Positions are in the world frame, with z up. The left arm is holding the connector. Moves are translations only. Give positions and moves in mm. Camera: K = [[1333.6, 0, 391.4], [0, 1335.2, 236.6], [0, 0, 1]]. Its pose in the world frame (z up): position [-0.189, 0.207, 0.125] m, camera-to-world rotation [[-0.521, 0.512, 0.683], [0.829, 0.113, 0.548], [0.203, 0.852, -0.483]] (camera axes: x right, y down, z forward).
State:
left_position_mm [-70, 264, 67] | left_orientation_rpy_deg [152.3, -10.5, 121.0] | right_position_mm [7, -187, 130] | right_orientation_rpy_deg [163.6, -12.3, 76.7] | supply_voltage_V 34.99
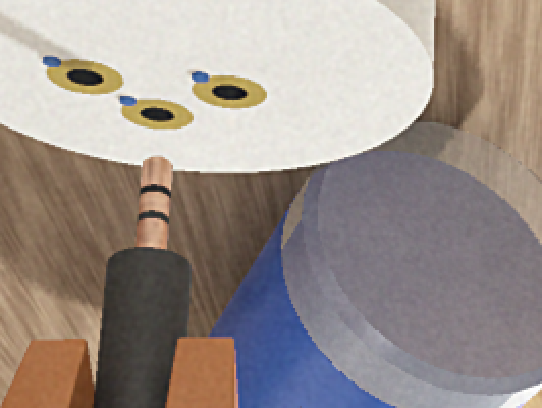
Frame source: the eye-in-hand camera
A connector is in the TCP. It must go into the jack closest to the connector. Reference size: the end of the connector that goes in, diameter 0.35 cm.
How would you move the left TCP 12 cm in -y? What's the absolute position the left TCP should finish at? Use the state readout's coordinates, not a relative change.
[-70, 144, 67]
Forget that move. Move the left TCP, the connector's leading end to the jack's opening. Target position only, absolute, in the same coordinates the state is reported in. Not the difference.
[-70, 265, 60]
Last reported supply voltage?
34.99 V
